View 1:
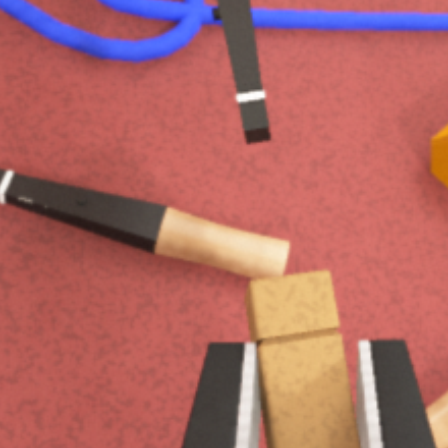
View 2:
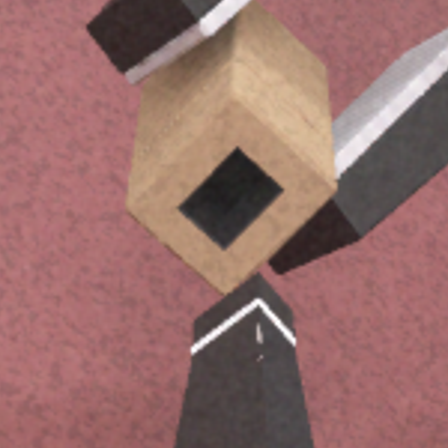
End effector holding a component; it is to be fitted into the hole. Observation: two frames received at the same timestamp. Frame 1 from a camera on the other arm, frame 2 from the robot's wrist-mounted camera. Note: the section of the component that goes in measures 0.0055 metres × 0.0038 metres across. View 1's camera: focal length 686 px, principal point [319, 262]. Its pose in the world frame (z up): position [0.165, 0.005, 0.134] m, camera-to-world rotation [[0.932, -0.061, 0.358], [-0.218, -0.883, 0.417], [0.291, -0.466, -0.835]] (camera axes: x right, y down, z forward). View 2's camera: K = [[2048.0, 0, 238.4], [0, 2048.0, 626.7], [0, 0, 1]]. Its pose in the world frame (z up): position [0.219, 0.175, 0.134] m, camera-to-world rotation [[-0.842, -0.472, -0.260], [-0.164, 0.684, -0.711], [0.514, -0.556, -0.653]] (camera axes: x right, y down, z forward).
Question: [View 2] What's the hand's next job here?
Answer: Roll the component 8° anticlockwise, as seen from its rear end. Shift the component 1.1 mm to the left. Then slide it straight in.
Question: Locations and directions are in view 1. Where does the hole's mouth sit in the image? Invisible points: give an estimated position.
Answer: [284, 283]
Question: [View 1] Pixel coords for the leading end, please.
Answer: [257, 135]
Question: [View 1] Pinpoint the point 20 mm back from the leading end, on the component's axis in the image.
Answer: [235, 12]
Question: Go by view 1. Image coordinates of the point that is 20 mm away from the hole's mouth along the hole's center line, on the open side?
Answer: [262, 149]
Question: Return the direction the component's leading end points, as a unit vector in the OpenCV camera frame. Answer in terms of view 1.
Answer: [0.18, 0.96, -0.20]
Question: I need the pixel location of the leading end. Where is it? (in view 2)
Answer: [243, 314]
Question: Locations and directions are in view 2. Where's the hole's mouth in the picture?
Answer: [230, 199]
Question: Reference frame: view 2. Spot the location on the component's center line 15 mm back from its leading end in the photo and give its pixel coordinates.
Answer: [243, 421]
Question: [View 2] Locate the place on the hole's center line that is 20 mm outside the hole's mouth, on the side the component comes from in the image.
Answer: [227, 308]
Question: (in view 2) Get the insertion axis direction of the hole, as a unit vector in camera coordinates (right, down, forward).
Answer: [0.01, -0.54, 0.84]
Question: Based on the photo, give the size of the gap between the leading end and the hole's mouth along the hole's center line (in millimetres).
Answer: 21.7 mm
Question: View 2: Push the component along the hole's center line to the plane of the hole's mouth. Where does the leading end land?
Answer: [245, 195]
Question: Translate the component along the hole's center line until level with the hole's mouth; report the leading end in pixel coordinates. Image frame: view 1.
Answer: [281, 282]
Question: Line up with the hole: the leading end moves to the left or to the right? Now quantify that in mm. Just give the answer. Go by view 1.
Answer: Right, 0.4 mm
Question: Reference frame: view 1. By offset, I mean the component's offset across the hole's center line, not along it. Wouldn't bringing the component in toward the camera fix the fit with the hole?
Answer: No
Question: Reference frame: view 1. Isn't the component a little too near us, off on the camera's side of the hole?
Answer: Yes
